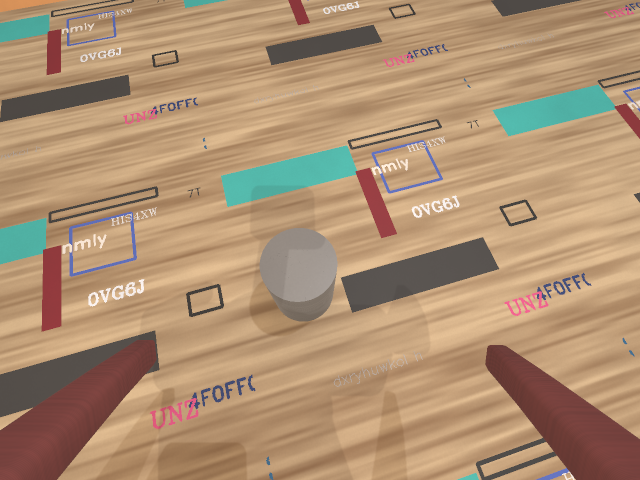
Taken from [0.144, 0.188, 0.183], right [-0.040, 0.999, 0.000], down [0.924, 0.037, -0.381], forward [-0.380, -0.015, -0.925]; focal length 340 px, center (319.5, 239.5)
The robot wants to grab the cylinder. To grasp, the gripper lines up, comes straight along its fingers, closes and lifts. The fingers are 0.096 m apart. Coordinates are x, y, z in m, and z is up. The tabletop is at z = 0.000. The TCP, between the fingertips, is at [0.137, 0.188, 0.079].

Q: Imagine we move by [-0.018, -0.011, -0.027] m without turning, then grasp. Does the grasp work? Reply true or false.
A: false
